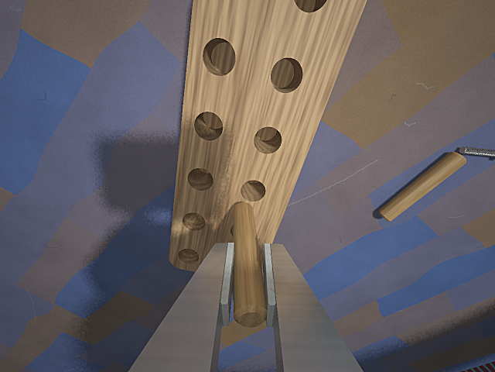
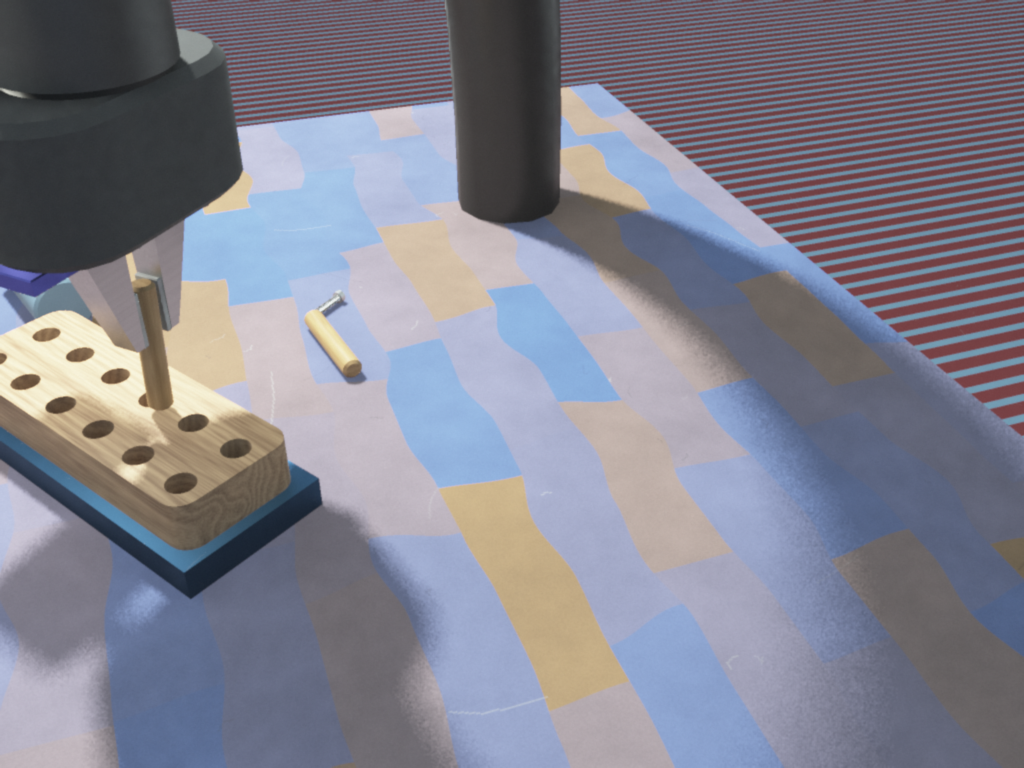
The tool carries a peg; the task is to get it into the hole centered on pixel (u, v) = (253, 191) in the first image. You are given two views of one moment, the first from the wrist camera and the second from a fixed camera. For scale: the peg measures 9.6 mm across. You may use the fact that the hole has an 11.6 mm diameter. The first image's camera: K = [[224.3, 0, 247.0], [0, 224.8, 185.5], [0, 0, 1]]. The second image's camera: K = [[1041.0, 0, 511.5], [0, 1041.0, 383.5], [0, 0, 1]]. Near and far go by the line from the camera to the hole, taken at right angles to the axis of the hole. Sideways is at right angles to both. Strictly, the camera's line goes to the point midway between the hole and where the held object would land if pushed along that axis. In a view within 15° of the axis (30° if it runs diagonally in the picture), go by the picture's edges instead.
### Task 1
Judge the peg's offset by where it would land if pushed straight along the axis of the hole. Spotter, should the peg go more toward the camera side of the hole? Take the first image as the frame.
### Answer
Yes
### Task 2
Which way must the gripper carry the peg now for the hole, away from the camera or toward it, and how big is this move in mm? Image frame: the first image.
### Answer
Toward the camera, 8.7 mm.
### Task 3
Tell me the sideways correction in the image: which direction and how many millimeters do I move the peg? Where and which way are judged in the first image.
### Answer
Right, 4.6 mm
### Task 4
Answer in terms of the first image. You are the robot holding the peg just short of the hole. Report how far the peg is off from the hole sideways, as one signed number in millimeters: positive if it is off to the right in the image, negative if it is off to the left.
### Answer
-4.6 mm
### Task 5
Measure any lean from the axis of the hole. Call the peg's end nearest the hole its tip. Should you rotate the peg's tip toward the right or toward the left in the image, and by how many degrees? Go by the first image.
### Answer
Toward the right, 4°
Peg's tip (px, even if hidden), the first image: (243, 209)
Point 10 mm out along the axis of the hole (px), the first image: (253, 202)
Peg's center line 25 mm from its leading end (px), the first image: (245, 247)
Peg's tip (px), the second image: (161, 405)
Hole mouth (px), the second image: (153, 398)
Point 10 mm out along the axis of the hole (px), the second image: (148, 377)
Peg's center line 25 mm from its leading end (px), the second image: (151, 349)
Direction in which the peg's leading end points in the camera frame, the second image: [-0.04, 0.85, 0.52]
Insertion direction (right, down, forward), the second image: [0.00, 0.81, 0.58]
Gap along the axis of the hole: 2.5 mm
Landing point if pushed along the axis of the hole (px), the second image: (162, 410)
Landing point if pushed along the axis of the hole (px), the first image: (243, 206)
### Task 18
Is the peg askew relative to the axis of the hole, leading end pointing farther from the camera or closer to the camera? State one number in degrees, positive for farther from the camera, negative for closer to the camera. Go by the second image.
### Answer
-3
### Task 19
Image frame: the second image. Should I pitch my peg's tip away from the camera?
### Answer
Yes.
